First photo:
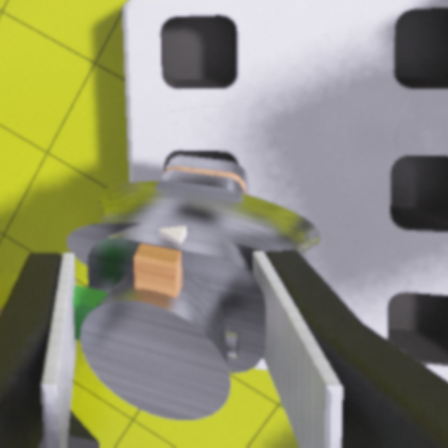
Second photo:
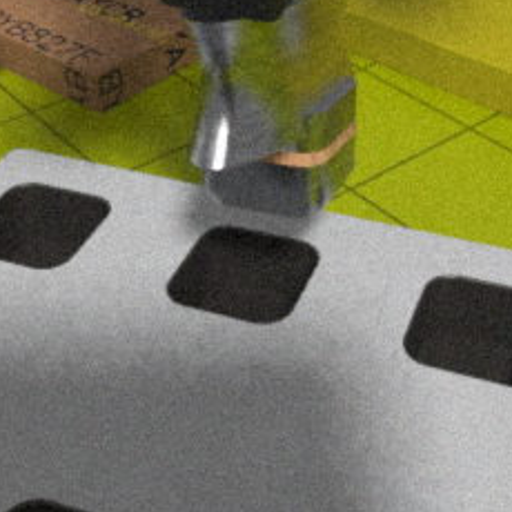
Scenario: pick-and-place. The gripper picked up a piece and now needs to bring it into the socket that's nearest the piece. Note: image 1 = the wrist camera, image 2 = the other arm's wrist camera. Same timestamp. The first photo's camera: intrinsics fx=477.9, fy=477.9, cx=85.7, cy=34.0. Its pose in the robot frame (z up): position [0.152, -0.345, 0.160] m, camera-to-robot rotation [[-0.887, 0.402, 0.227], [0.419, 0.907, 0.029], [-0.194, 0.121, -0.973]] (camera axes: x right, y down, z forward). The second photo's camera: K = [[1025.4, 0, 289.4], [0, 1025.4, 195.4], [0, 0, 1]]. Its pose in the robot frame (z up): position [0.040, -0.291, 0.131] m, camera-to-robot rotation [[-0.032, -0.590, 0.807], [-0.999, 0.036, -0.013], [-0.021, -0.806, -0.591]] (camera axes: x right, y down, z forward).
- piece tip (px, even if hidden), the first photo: (208, 190)
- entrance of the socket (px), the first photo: (201, 185)
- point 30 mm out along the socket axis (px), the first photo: (206, 239)
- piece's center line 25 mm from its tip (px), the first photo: (189, 246)
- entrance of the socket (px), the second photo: (244, 271)
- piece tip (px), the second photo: (280, 190)
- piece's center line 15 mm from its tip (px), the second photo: (279, 97)
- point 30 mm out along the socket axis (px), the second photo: (234, 119)
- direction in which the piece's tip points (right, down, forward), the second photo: [0.00, 0.92, 0.40]
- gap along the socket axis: 19 mm
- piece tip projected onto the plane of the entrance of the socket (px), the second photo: (283, 286)
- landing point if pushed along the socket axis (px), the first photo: (205, 161)
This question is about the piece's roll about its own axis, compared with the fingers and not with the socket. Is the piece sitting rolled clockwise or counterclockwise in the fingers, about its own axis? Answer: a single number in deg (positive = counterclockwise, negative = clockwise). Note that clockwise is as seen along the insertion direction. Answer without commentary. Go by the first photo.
1
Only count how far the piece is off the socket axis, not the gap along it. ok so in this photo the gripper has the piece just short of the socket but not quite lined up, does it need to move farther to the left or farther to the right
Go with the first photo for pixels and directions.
farther to the left
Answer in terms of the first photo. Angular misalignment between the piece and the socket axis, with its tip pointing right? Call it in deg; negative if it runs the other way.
12
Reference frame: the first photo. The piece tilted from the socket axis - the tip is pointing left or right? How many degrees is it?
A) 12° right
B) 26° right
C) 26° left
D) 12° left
A
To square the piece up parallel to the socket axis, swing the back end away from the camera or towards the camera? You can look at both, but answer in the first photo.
towards
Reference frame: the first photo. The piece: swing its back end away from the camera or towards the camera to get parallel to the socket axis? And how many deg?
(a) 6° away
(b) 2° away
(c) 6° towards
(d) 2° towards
d
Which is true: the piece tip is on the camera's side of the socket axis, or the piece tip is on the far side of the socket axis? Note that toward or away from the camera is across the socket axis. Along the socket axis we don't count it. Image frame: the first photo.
camera's side
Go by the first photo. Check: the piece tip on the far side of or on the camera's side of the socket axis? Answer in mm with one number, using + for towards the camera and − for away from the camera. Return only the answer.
7
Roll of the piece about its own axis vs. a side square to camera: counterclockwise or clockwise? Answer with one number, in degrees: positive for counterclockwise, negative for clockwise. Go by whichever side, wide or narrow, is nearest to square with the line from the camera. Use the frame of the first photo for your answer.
17
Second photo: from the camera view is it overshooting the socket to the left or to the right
to the right
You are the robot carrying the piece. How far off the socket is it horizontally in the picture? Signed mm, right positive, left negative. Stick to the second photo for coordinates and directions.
+6 mm
